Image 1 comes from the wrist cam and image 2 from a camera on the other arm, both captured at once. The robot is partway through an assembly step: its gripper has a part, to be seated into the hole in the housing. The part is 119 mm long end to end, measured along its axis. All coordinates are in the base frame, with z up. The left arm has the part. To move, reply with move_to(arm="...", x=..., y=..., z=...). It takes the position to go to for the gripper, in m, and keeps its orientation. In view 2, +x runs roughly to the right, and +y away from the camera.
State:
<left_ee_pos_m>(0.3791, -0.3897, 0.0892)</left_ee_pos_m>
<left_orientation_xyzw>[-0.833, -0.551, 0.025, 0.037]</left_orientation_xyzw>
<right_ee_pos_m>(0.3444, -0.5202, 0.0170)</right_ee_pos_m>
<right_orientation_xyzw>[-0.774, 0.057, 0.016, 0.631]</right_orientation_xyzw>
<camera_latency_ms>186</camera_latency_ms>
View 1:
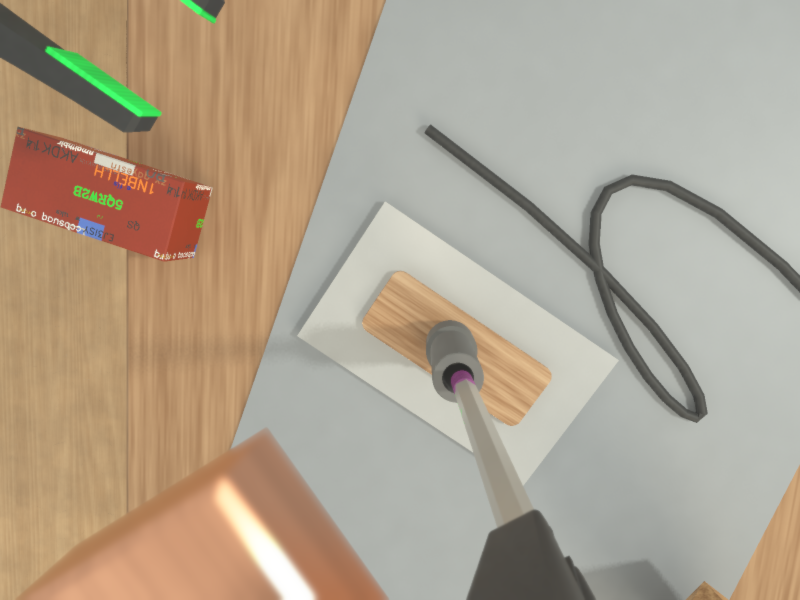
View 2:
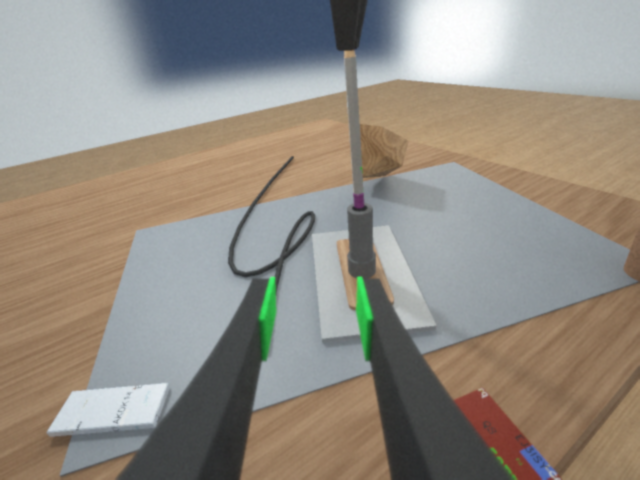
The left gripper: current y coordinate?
-0.3897
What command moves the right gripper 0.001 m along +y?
move_to(arm="right", x=0.3444, y=-0.5192, z=0.0170)
